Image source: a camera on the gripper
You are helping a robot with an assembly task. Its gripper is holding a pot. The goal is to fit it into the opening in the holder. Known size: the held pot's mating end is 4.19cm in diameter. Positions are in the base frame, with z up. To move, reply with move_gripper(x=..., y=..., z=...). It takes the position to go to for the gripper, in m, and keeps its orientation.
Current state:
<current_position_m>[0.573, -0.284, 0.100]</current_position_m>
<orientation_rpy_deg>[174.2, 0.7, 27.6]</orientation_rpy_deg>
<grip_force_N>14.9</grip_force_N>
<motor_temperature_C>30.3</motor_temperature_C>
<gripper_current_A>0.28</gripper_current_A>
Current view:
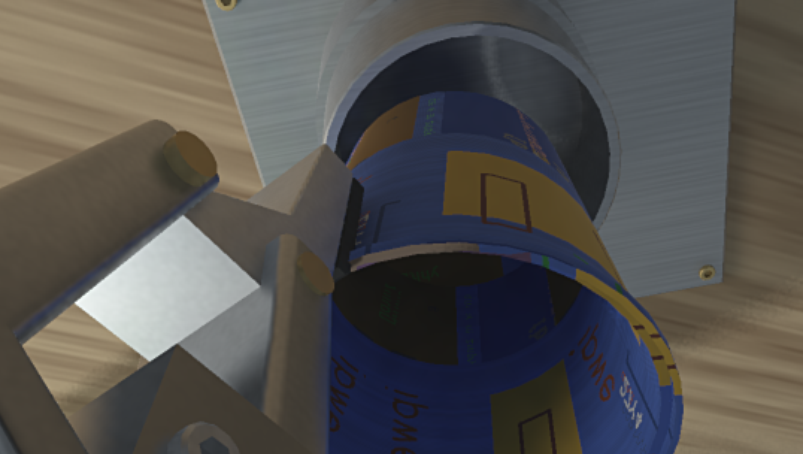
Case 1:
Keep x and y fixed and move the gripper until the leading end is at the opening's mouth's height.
move_gripper(x=0.573, y=-0.284, z=0.098)

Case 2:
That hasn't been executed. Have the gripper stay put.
move_gripper(x=0.573, y=-0.284, z=0.100)
